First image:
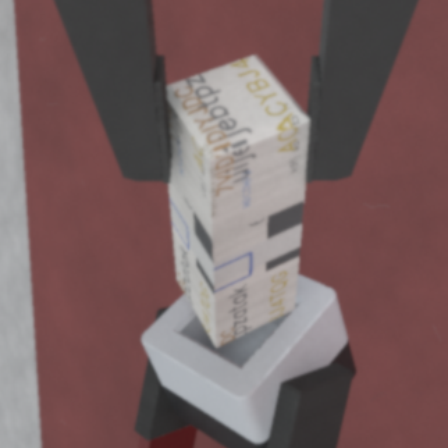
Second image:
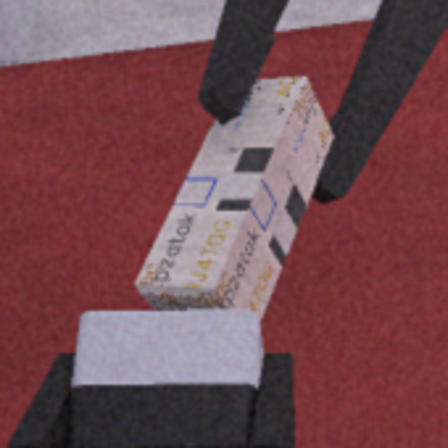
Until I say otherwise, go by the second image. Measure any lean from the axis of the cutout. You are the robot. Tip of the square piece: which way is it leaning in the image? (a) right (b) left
b
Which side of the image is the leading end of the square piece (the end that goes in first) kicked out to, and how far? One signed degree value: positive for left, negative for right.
18°
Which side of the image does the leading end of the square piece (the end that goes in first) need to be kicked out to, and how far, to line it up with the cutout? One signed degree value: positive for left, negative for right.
-18°
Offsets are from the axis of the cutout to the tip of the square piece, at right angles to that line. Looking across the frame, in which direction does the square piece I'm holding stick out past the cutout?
To the right.
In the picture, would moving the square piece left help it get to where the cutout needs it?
Yes
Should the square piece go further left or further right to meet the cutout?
left
